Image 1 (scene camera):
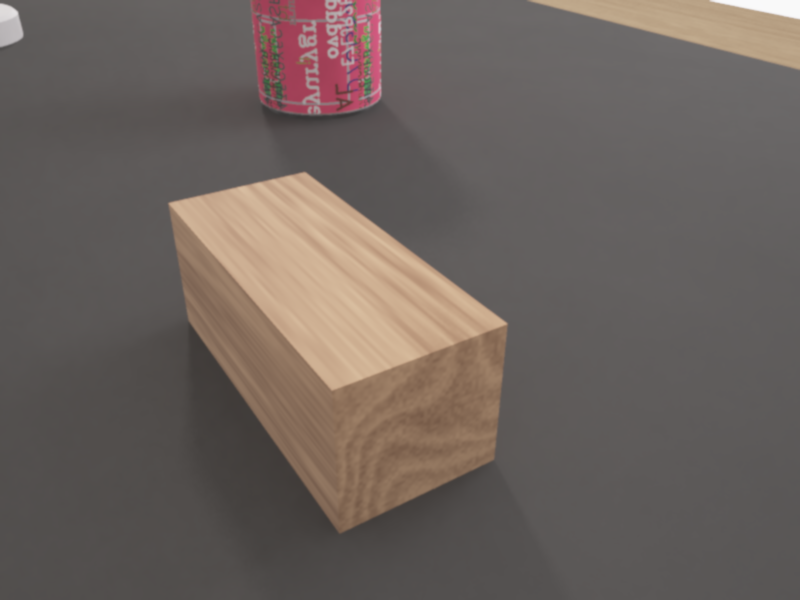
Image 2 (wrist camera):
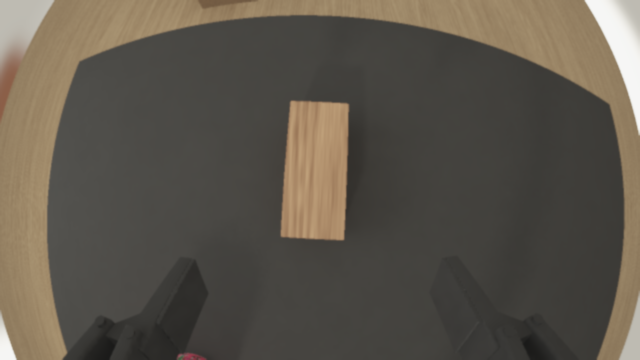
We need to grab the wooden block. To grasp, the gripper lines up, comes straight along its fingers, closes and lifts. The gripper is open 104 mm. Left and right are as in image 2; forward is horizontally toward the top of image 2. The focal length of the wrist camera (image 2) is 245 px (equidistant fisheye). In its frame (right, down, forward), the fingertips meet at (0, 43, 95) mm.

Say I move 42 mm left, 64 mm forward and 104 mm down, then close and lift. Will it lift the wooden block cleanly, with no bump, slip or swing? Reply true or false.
false

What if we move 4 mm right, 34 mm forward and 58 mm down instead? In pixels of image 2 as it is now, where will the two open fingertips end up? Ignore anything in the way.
(247, 204) and (402, 204)

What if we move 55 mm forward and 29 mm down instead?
(226, 166) and (411, 166)

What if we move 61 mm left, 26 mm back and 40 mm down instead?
(155, 287) and (303, 305)

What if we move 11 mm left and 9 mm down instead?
(191, 269) and (405, 273)
